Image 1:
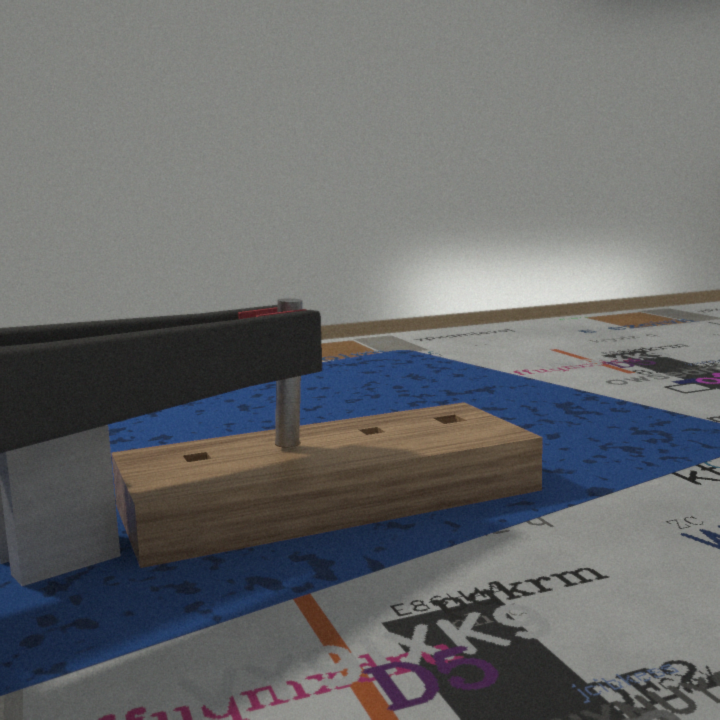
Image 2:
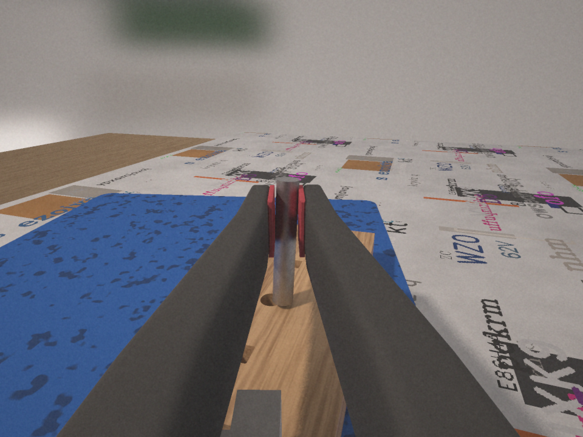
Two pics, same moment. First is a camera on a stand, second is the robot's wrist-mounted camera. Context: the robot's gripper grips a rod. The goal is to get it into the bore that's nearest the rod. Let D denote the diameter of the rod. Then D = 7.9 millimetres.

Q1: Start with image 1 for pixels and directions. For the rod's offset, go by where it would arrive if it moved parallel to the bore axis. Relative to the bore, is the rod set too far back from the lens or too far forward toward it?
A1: Too far forward toward the lens, 5.6 mm.

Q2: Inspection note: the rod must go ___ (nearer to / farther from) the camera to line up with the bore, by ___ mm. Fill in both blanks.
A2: Farther from, 5.6 mm

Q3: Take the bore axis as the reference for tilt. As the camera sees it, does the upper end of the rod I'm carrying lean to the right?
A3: Yes

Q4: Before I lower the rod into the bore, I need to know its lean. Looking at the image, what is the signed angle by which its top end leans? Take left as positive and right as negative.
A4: -4°

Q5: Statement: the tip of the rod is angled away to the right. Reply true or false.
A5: false
